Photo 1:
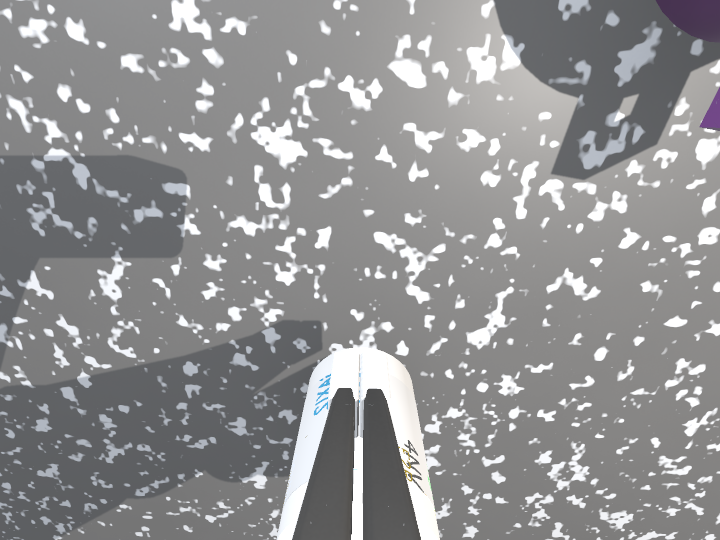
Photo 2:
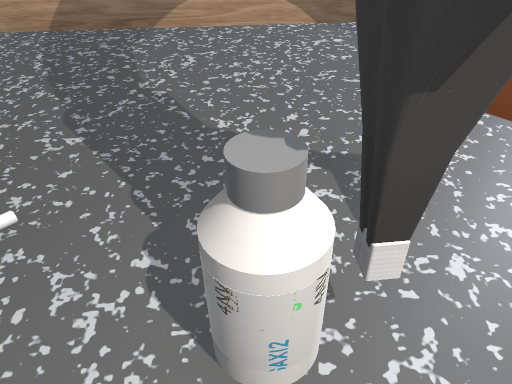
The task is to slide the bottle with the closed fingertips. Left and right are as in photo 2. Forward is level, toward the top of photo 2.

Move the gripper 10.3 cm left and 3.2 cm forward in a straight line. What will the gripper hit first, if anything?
The bottle
